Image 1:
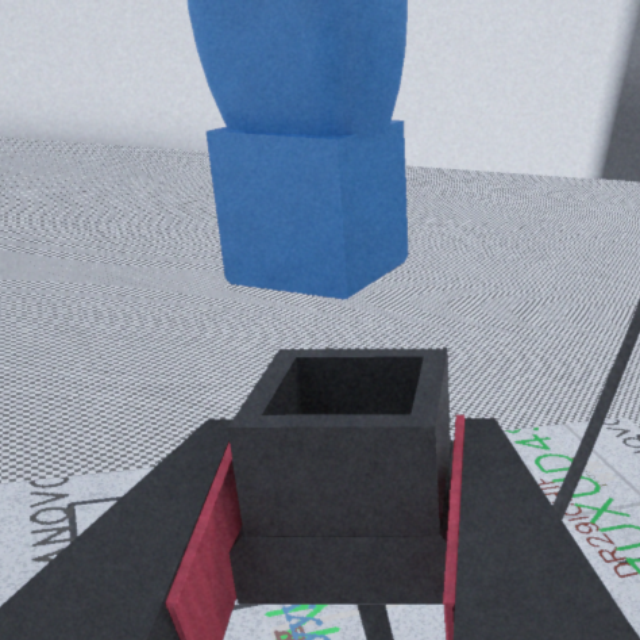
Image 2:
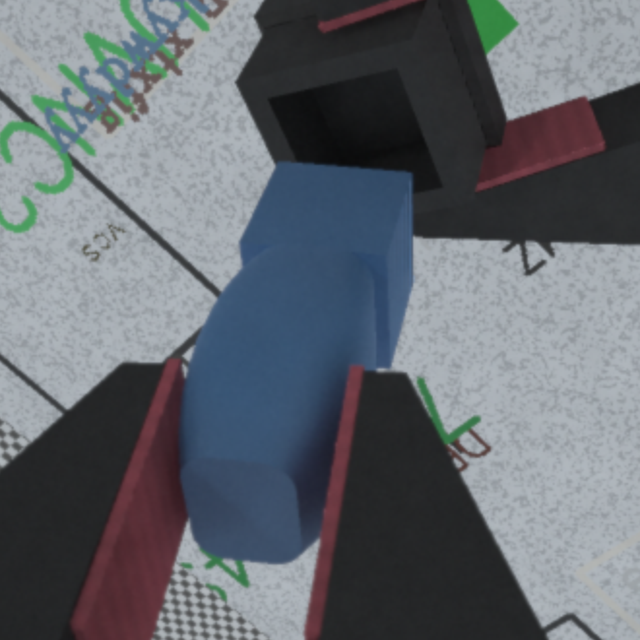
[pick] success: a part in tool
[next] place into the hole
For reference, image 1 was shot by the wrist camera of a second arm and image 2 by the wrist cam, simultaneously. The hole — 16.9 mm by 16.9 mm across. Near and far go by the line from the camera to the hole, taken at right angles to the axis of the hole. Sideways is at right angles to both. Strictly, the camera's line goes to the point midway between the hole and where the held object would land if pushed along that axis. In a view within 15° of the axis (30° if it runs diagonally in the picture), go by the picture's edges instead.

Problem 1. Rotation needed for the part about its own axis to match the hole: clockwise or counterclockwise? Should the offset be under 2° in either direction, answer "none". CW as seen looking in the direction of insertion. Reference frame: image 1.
Counterclockwise

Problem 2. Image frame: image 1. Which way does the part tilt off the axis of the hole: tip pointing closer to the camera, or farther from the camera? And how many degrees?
1° farther

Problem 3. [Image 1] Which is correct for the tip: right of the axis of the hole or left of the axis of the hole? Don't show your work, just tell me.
Left

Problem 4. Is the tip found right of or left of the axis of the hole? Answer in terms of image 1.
Left

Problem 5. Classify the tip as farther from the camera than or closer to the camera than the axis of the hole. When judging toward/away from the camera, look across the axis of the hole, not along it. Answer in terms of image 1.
Closer

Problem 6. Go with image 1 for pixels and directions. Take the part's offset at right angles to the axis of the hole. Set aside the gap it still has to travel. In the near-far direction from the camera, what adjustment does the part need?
Move it farther from the camera.

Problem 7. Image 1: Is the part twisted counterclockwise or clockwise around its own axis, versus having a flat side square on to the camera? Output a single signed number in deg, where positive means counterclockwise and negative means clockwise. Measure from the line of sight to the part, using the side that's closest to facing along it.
-32
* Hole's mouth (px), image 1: (348, 383)
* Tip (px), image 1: (321, 272)
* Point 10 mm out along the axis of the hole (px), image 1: (342, 306)
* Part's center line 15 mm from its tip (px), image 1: (310, 136)
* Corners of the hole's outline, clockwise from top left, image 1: (296, 357), (423, 356), (411, 414), (261, 415)
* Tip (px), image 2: (349, 220)
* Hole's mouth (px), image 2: (356, 143)
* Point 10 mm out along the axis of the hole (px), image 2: (339, 189)
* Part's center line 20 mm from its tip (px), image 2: (308, 331)
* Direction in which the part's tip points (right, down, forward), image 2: [0.11, -0.63, 0.77]
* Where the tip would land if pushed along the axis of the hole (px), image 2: (373, 153)
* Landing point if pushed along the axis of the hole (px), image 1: (332, 389)
